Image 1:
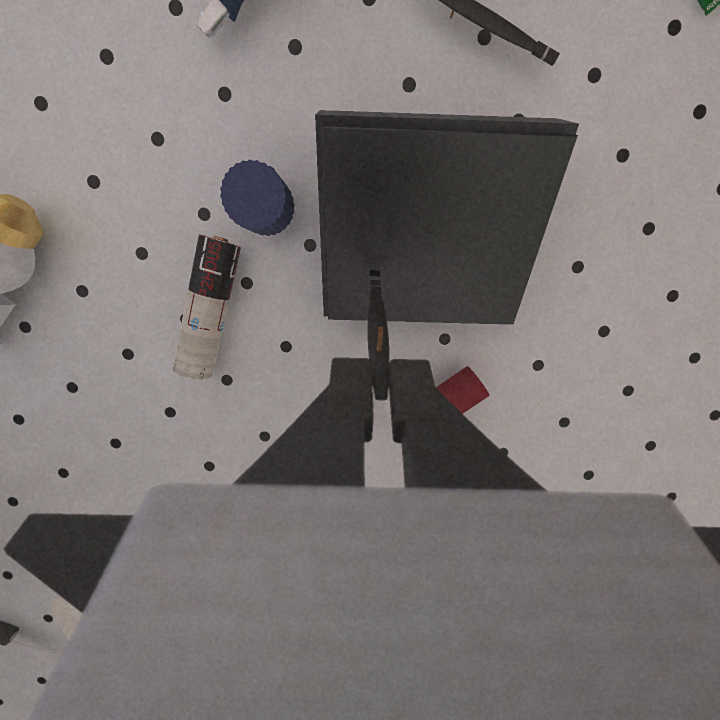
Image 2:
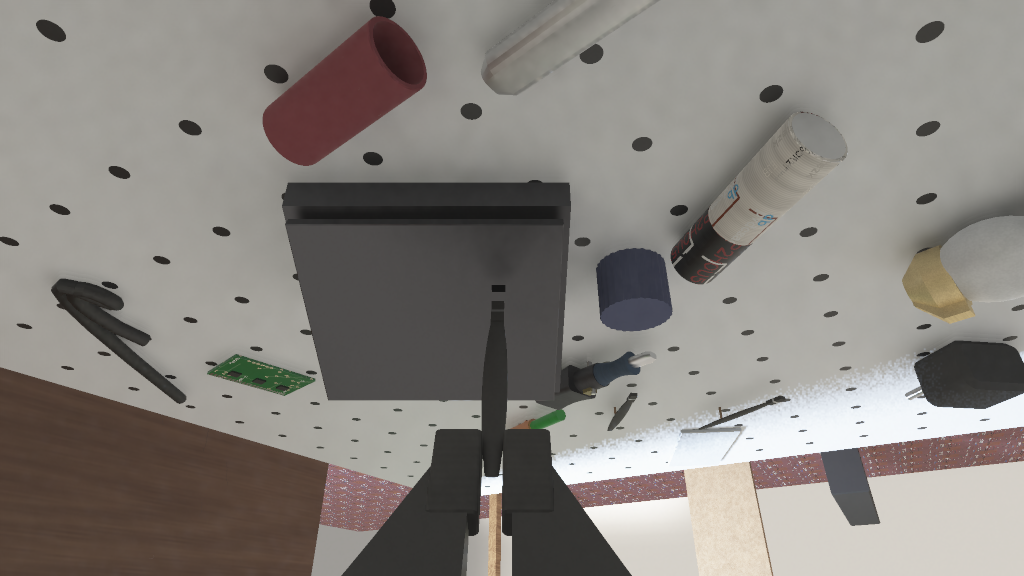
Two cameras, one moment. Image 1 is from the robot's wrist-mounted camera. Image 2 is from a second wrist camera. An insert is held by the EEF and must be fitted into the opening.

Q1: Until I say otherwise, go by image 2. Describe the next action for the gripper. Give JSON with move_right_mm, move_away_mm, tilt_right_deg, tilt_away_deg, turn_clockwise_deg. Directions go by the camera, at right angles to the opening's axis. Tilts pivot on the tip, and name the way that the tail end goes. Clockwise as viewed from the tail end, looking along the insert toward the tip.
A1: {"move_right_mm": 0.0, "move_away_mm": 0.0, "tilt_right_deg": 0, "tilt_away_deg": 0, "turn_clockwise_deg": 0}
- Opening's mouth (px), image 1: (374, 273)
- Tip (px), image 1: (375, 282)
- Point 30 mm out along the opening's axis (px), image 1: (376, 309)
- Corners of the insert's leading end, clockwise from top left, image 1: (370, 279), (380, 280), (380, 285), (370, 284)
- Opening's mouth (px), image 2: (498, 288)
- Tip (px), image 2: (498, 303)
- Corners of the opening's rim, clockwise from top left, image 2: (491, 285), (505, 285), (505, 291), (491, 291)
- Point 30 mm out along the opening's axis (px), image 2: (496, 346)
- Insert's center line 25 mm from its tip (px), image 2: (496, 354)
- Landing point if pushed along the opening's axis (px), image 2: (498, 288)
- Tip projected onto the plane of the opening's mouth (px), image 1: (374, 273)
